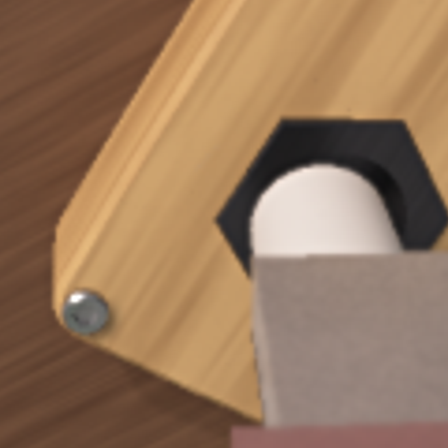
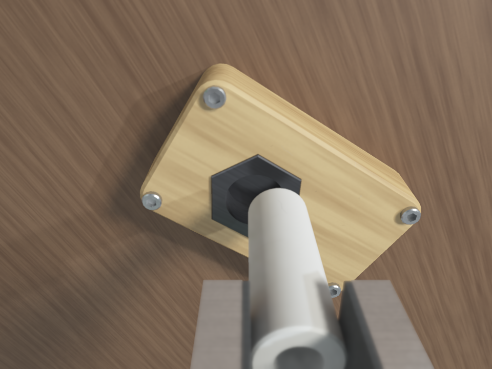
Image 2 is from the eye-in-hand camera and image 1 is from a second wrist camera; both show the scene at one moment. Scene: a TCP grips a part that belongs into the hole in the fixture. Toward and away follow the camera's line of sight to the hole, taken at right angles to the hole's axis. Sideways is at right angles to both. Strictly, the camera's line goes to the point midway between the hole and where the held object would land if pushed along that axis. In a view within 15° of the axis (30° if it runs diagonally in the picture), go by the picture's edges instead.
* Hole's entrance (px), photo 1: [336, 221]
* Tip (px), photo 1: [319, 230]
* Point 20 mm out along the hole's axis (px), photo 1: [367, 285]
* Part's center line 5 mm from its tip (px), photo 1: [324, 246]
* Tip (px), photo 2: [277, 214]
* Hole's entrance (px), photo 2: [255, 201]
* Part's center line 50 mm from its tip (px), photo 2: [297, 353]
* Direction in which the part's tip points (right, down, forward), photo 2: [0.00, -0.45, 0.89]
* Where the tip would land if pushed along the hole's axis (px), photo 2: [274, 186]
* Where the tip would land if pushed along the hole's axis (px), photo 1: [298, 181]

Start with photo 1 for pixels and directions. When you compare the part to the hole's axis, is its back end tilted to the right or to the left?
Left

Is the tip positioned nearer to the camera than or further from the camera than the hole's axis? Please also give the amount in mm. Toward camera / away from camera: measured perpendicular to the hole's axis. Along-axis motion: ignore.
Nearer, 8.3 mm

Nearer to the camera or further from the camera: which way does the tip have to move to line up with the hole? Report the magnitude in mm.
Further, 8.3 mm

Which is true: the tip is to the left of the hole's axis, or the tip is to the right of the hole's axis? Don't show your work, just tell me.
Left
